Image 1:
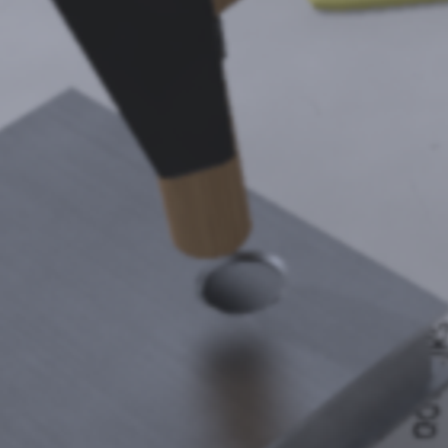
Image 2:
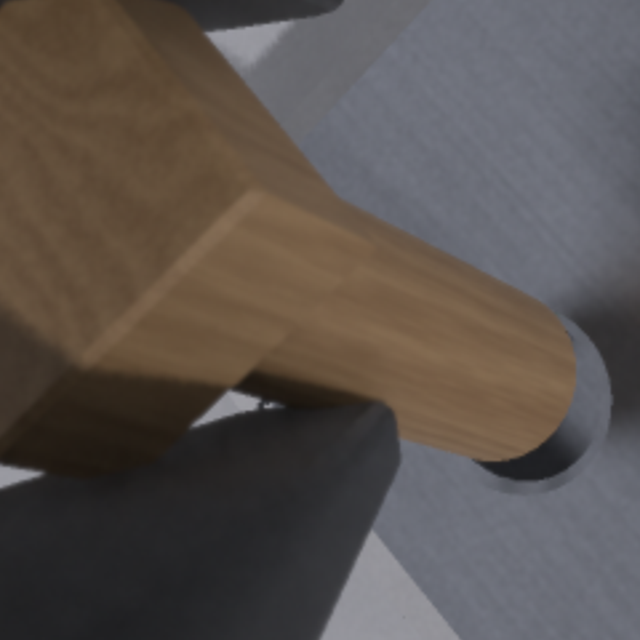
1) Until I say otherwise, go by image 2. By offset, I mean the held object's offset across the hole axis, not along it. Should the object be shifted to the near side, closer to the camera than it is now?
No
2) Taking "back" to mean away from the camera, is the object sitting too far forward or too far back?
too far forward
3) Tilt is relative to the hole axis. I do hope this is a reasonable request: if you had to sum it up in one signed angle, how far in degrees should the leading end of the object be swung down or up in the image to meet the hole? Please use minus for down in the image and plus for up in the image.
+9°
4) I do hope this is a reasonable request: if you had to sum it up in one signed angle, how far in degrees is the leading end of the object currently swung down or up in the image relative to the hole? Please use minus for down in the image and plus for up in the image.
-9°
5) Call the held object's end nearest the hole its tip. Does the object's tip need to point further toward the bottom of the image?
No
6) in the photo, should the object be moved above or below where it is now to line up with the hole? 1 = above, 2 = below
2
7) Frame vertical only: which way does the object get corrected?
Toward the bottom
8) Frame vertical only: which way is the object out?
Toward the top
